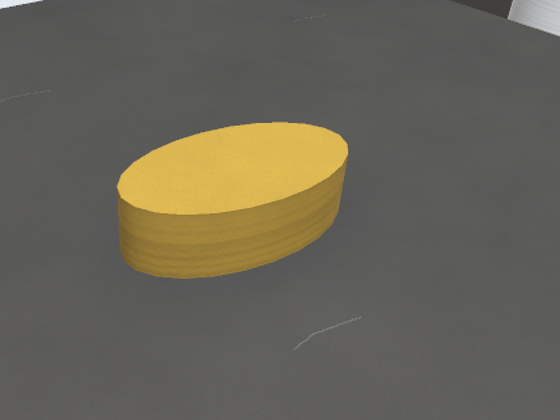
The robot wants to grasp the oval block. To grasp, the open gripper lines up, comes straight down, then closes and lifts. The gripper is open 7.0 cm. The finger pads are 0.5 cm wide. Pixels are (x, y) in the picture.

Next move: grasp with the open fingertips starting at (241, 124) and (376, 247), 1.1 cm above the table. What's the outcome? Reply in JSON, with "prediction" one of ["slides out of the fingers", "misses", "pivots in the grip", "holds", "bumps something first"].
{"prediction": "holds"}
